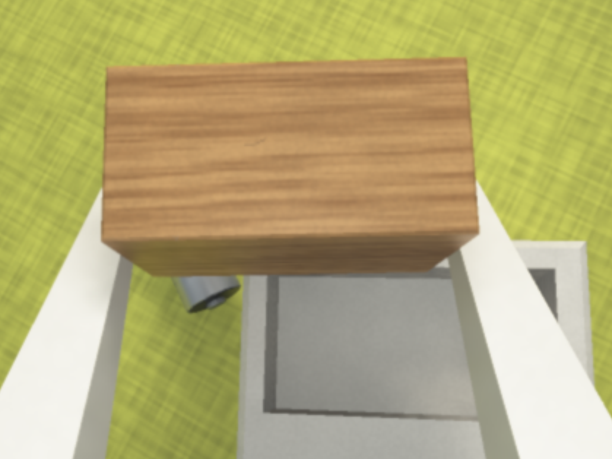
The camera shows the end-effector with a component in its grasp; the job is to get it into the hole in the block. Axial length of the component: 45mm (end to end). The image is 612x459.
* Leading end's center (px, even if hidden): (288, 209)
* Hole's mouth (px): (408, 341)
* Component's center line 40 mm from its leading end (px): (287, 155)
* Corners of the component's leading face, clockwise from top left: (158, 150), (416, 144), (423, 270), (156, 275)
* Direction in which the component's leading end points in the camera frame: [0.03, 0.21, 0.98]
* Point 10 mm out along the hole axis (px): (410, 339)
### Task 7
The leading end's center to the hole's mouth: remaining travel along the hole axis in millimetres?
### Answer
Hard to tell from nearly end-on: about 0 to 16 mm. A side view would help.
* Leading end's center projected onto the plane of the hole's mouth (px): (290, 213)
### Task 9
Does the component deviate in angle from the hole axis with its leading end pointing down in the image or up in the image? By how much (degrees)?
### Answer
0°
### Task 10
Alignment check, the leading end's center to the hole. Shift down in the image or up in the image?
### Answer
Down
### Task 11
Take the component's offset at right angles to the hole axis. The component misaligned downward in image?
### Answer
No
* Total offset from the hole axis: 35.3 mm
